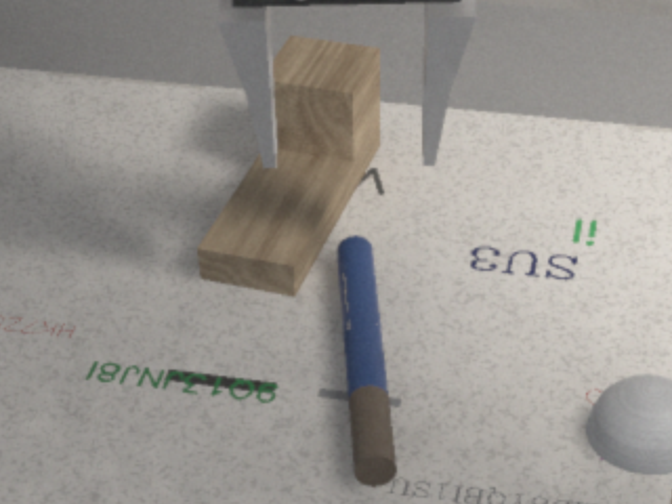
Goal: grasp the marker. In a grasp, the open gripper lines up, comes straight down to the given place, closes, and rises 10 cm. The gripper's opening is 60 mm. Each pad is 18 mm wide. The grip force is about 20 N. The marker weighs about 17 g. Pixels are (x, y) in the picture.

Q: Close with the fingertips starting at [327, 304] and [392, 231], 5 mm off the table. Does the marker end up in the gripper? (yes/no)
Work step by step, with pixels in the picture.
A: Way in: a finger hits the marker at [345, 297].
Answer: no
